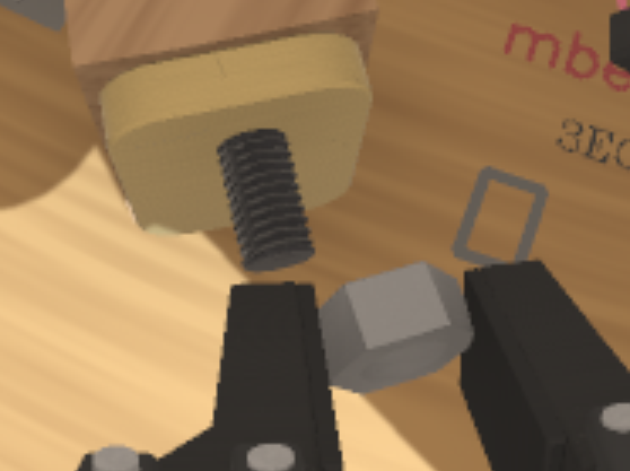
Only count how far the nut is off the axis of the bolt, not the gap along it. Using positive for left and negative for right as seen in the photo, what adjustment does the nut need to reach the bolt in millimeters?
+12.9 mm
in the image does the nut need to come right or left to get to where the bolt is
left
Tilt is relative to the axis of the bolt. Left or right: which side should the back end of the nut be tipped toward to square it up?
Left
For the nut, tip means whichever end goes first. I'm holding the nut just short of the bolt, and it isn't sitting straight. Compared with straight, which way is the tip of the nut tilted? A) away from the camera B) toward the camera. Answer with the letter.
A
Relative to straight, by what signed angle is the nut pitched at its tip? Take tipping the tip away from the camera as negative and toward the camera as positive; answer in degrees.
-12.1°
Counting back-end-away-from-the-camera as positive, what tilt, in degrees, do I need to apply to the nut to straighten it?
12.1 degrees
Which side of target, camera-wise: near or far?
Near.
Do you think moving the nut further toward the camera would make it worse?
Yes
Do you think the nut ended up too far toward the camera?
Yes
